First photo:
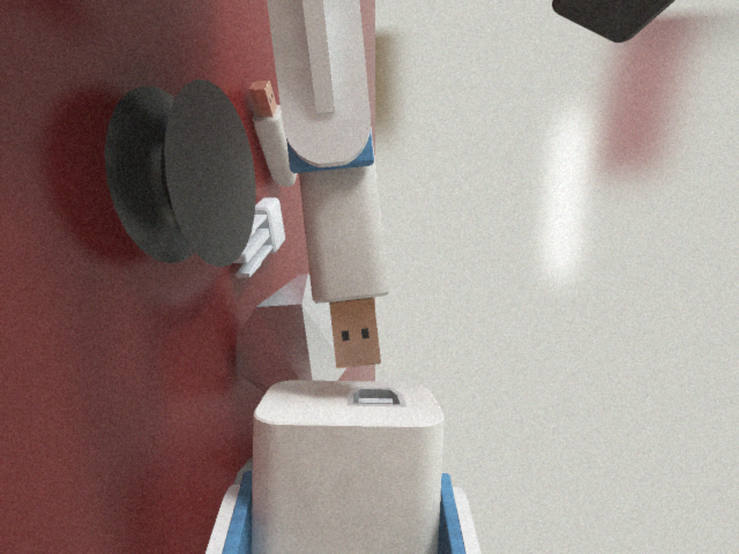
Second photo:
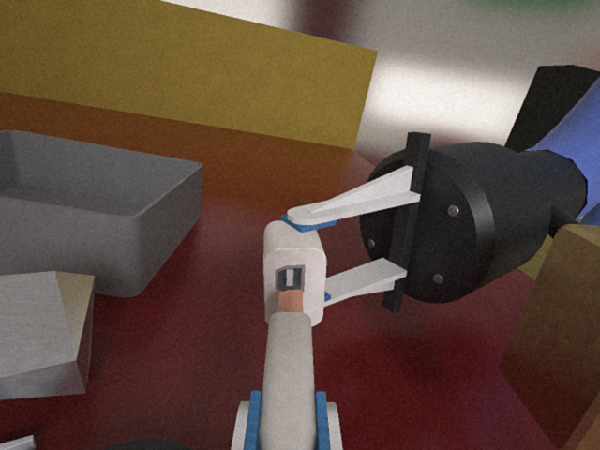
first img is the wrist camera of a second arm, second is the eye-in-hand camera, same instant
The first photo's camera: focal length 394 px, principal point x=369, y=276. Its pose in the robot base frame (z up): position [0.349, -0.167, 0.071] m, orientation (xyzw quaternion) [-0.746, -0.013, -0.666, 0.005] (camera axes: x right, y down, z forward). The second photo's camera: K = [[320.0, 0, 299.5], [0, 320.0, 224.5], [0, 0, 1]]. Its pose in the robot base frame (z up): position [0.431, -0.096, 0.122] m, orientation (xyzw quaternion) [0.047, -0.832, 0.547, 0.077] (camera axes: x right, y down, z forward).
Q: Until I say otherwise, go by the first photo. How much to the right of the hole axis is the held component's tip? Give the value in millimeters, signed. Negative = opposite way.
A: -3.4
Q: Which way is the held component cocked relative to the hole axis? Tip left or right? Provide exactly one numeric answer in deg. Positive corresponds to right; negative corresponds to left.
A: 8
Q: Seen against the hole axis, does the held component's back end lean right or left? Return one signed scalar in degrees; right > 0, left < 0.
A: -8
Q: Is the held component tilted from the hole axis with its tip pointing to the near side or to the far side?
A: Near side
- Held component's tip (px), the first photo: x=358, y=362
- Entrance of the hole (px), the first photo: x=375, y=396
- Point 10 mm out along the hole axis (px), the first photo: x=377, y=343
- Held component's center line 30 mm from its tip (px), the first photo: x=341, y=203
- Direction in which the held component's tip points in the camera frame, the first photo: [0.11, 0.99, -0.02]
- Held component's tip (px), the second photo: x=290, y=298
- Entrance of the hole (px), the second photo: x=290, y=278
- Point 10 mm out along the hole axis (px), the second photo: x=292, y=296
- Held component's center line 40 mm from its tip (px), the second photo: x=287, y=431
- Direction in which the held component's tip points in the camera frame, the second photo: [-0.01, -0.51, 0.86]
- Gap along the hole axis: 6.3 mm
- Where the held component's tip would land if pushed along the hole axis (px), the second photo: x=289, y=287
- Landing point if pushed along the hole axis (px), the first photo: x=357, y=395
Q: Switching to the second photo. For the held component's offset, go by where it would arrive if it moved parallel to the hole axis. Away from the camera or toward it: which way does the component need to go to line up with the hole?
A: toward
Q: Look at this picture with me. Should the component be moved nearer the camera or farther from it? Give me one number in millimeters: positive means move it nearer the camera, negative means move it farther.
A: +3.4 mm
